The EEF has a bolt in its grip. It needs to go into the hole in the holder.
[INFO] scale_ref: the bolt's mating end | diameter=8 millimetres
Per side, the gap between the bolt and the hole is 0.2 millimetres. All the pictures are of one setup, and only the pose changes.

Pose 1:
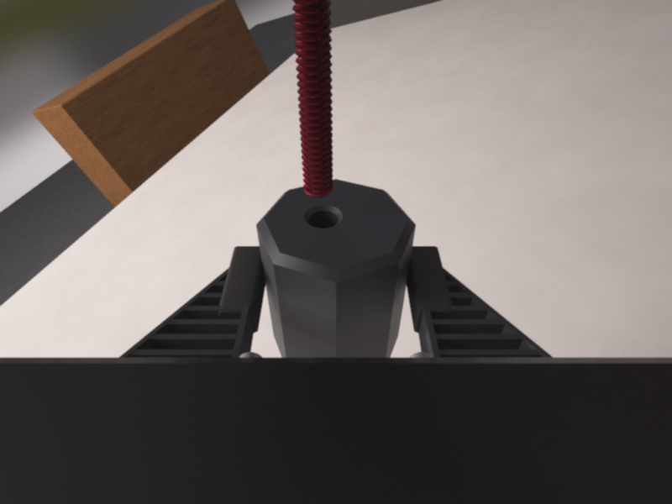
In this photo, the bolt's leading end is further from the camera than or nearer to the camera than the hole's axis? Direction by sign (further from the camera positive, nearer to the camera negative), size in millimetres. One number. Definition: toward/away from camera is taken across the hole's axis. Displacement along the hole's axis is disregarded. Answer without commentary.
2
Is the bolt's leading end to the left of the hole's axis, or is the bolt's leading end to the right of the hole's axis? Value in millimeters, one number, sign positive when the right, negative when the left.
-1
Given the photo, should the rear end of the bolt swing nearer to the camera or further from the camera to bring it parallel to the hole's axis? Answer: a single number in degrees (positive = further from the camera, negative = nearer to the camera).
0
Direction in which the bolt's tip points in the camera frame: [0.00, 0.74, 0.68]

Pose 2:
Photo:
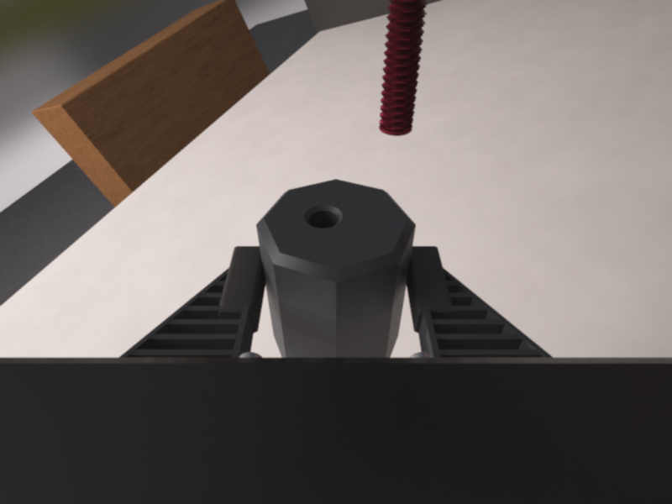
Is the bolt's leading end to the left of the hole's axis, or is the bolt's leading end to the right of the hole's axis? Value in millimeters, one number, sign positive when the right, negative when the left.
17
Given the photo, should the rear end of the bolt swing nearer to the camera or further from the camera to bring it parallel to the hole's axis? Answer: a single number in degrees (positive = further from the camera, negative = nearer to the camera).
-4
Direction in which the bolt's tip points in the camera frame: [-0.01, 0.78, 0.62]
